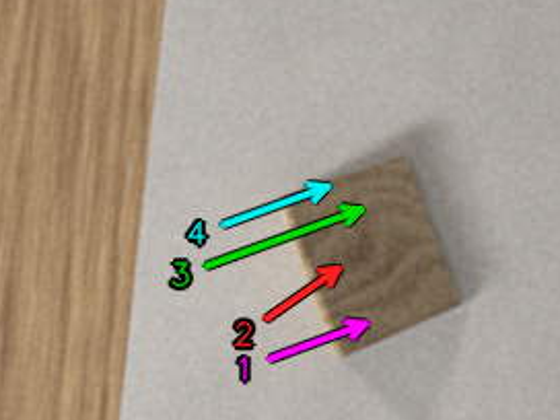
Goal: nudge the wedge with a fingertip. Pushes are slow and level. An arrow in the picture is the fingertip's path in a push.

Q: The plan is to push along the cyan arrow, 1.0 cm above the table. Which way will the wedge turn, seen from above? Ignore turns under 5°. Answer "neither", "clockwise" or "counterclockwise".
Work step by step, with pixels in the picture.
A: The push goes from (223, 224) to (327, 186).
In the picture, it goes mostly right.
The center of mass is at (353, 259).
The push's line passes above the center of mass.
Pushing right, above the center of mass, turns it clockwise.
Answer: clockwise
